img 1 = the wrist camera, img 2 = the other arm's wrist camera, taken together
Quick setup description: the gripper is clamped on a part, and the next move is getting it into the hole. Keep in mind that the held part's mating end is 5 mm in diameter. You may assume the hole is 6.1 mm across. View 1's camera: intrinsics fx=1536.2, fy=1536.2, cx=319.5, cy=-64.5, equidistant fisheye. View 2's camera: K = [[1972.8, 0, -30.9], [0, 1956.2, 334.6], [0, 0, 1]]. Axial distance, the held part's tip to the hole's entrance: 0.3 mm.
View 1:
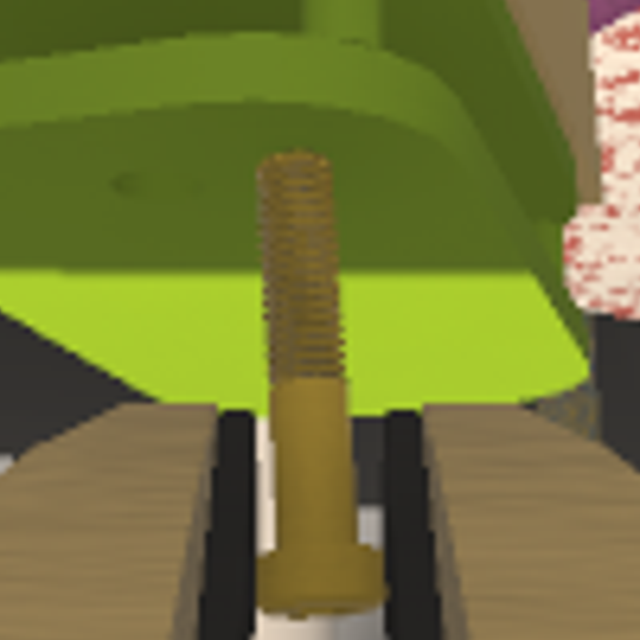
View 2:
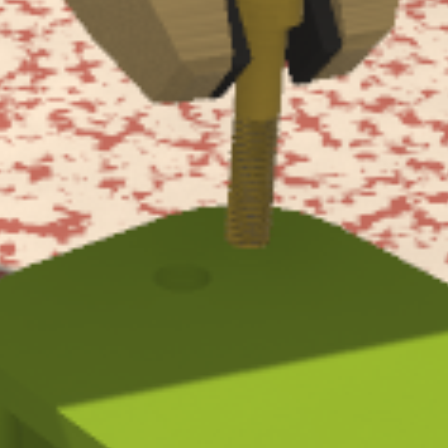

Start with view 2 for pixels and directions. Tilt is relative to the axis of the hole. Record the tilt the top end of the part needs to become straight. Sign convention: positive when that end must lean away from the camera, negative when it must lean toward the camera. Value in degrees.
-3°
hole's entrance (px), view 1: (157, 186)
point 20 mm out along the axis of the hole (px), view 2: (183, 104)
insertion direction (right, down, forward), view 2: [0.05, 0.86, 0.51]
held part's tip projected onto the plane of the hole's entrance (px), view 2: (247, 242)
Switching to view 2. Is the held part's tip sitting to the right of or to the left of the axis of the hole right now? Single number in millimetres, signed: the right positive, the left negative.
6.8
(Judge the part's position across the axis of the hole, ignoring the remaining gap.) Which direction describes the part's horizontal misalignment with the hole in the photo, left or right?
Right
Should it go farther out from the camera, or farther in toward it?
Farther in toward the camera, 8.0 mm.
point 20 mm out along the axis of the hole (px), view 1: (145, 479)
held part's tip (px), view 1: (294, 165)
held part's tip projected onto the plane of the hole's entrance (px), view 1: (294, 160)
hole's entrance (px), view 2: (182, 277)
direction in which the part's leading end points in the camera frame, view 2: [0.00, 0.88, 0.47]
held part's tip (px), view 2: (247, 239)
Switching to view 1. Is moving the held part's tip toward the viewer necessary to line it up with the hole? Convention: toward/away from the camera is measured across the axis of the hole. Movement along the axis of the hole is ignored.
no
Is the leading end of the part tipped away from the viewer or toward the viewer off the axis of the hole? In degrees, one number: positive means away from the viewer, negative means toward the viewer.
2
